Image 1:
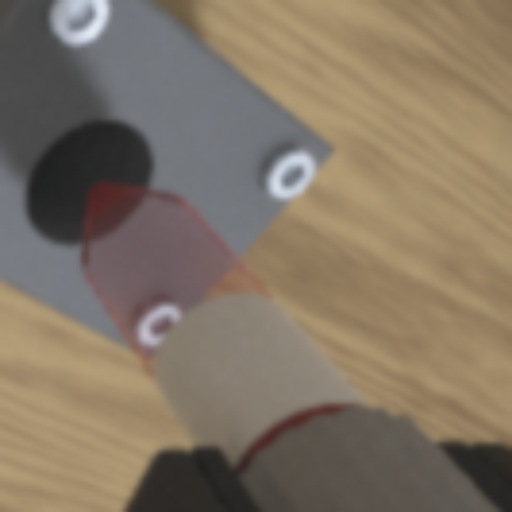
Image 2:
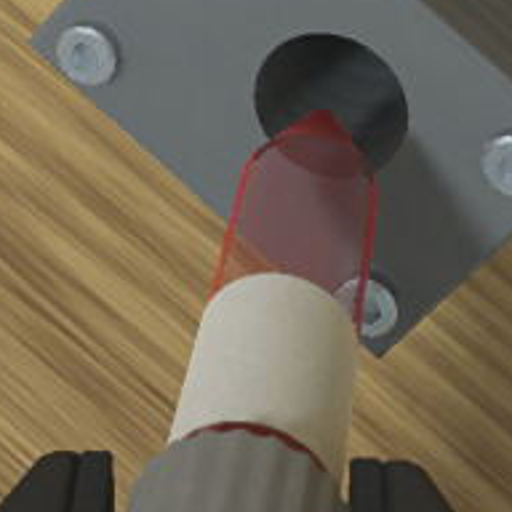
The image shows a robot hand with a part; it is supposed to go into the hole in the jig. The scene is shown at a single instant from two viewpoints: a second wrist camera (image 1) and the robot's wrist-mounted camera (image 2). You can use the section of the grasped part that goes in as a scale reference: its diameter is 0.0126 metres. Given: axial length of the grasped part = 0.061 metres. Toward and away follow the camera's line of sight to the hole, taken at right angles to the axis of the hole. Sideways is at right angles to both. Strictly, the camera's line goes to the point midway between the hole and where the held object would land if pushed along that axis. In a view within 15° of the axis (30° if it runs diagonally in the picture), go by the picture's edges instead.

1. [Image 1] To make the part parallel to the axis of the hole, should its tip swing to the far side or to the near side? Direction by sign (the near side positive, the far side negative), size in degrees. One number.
6
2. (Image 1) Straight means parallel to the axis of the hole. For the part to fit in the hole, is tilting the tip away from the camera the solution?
No
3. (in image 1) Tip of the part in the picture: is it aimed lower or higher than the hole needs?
higher
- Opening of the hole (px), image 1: [89, 184]
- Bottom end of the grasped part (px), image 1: [101, 195]
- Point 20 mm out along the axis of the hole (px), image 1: [184, 277]
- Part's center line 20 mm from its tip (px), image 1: [175, 292]
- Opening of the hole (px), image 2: [330, 106]
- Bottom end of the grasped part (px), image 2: [323, 123]
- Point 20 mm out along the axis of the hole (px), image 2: [274, 228]
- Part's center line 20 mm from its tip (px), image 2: [295, 258]
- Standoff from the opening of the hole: 2.8 mm
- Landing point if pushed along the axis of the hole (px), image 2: [330, 107]
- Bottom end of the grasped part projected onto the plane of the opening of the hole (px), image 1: [89, 183]
